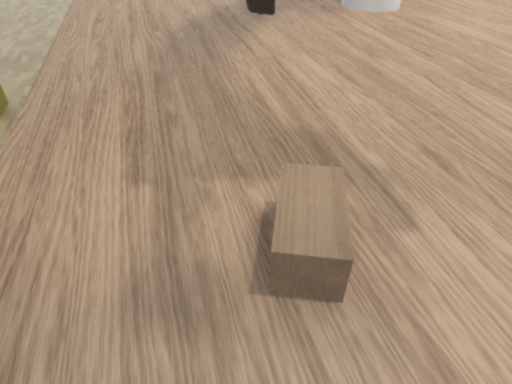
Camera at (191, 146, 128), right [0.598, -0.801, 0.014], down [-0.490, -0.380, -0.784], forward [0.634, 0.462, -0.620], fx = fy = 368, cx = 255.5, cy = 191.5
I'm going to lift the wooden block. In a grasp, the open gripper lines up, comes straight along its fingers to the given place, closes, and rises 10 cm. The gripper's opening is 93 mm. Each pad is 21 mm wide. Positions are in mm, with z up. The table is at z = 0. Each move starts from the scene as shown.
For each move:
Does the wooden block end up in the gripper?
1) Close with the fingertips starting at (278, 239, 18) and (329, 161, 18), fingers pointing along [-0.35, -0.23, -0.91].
Yes.
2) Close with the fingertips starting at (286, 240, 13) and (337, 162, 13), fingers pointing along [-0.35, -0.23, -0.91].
Yes.
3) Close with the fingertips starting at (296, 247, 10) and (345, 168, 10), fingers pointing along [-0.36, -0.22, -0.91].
Yes.
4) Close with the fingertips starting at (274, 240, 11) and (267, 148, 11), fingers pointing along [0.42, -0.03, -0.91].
No.
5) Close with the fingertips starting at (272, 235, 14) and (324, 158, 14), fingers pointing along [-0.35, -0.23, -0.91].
Yes.
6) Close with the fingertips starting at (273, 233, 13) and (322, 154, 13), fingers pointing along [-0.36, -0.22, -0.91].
Yes.
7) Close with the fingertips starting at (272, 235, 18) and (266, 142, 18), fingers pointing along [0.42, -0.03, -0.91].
No.
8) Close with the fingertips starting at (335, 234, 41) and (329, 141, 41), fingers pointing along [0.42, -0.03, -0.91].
No.
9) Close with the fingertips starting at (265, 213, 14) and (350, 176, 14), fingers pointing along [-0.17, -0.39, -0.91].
Yes.
